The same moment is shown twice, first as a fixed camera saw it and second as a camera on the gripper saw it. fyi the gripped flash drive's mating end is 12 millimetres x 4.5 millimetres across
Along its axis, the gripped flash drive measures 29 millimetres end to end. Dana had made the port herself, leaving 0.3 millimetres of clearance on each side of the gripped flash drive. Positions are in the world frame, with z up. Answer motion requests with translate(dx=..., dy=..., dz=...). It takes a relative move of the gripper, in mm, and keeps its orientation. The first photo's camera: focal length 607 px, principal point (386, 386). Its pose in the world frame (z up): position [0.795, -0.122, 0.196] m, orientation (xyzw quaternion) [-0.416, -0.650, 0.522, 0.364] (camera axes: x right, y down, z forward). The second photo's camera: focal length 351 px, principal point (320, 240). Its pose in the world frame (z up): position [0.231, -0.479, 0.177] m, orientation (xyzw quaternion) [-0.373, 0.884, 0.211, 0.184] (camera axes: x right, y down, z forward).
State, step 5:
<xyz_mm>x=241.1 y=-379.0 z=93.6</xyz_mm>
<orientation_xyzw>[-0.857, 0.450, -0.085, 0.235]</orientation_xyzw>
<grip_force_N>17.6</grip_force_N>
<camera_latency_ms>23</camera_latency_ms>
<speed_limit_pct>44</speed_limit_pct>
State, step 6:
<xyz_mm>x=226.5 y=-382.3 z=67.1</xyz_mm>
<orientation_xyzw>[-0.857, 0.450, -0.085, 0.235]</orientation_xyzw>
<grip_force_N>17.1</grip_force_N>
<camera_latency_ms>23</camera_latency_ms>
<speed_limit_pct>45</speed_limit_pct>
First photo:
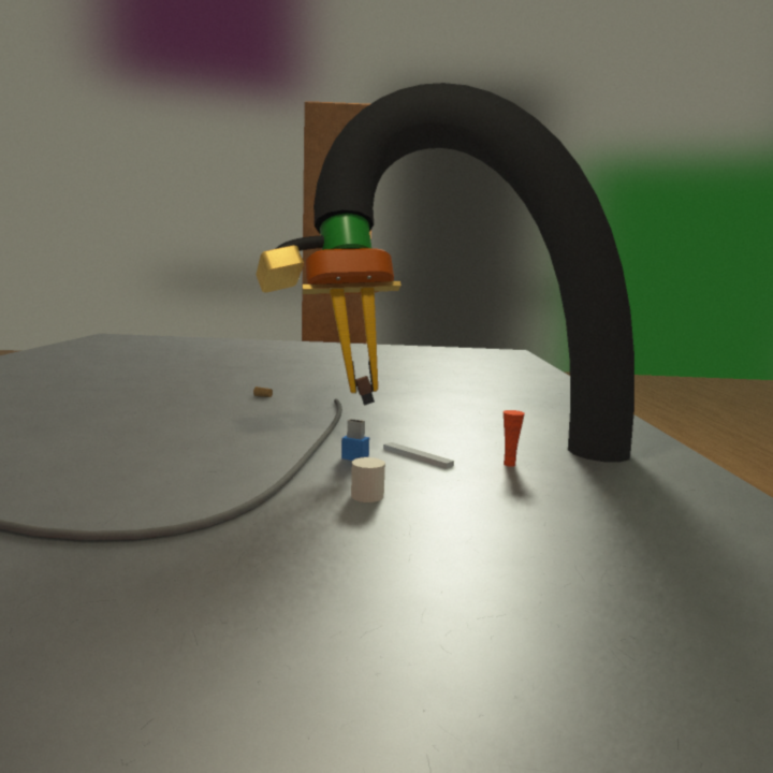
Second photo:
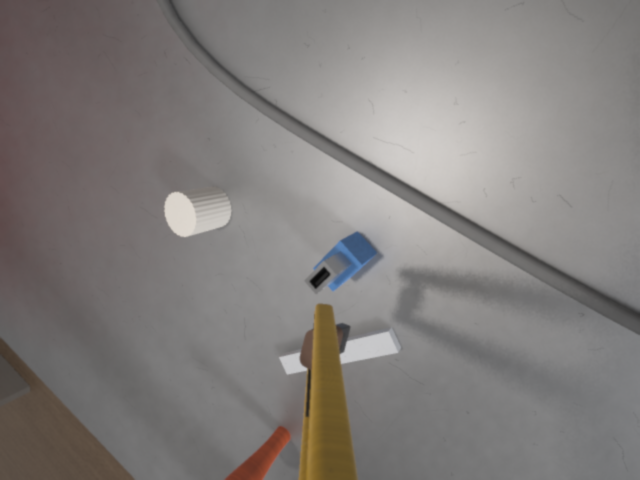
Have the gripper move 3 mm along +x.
translate(dx=3.0, dy=0.0, dz=0.0)

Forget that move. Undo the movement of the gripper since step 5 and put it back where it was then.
translate(dx=14.6, dy=3.3, dz=26.5)
